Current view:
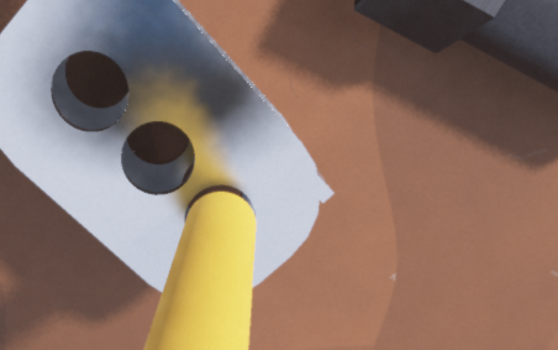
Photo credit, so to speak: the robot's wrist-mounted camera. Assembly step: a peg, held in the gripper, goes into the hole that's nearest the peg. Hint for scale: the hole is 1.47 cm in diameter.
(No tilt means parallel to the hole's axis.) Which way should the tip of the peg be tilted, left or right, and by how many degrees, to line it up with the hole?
Left, 8 degrees
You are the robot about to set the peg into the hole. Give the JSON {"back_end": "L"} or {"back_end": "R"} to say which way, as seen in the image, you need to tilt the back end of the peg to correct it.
{"back_end": "R"}
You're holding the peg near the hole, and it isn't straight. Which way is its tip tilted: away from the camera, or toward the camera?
away
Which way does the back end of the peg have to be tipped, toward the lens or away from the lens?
Away from the lens
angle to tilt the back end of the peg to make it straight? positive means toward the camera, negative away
-2°
